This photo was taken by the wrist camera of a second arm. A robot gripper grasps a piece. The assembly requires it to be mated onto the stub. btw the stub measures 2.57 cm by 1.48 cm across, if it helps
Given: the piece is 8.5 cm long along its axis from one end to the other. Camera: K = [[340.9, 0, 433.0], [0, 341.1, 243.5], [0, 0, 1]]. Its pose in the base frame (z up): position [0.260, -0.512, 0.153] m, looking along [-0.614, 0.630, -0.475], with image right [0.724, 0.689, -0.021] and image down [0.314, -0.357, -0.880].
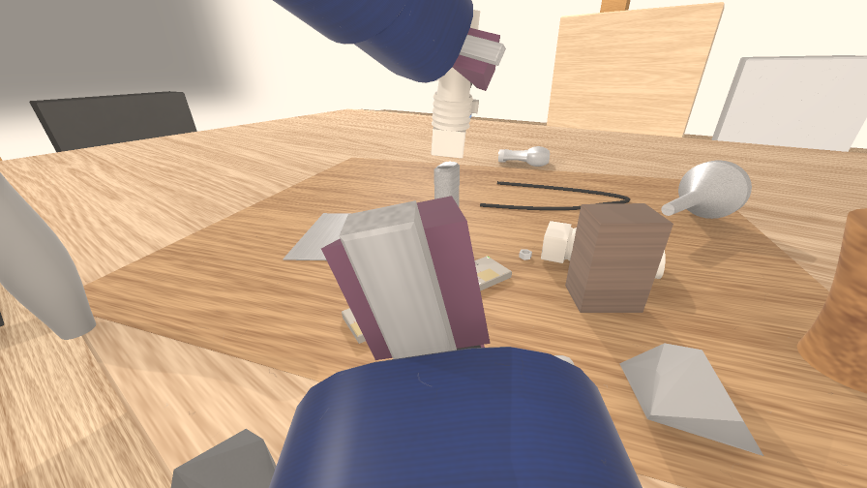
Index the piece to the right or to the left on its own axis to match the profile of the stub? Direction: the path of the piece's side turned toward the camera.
left

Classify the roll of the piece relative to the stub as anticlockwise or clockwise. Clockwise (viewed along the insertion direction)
anticlockwise

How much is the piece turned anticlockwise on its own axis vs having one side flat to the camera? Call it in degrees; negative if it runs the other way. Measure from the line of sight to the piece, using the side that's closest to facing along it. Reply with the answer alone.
-2

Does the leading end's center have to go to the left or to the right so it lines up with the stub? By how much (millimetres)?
left, 1.0 mm

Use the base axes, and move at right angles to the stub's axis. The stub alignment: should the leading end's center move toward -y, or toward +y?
-y

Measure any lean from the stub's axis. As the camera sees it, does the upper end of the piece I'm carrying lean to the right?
Yes

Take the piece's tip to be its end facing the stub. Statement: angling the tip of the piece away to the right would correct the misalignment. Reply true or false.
true

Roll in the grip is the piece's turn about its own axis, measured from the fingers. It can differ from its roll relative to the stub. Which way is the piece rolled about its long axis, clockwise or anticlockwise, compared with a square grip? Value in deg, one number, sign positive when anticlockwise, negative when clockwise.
+31

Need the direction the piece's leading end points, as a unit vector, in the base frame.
[-0.13, 0.00, -0.99]

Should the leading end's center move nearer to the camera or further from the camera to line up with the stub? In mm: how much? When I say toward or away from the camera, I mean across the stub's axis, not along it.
Can't tell exactly from this view: somewhere between 11.0 mm nearer and 1.0 mm further. A closer look or another angle would help.

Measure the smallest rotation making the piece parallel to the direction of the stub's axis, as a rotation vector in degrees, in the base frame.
[0, -7, 0]

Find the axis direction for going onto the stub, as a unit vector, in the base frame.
[0.00, 0.00, -1.00]

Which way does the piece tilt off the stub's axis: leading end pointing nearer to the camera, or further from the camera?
further
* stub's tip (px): (446, 165)
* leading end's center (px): (448, 149)
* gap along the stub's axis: 11.0 mm
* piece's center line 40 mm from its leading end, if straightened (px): (448, 90)
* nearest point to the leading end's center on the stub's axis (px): (446, 150)
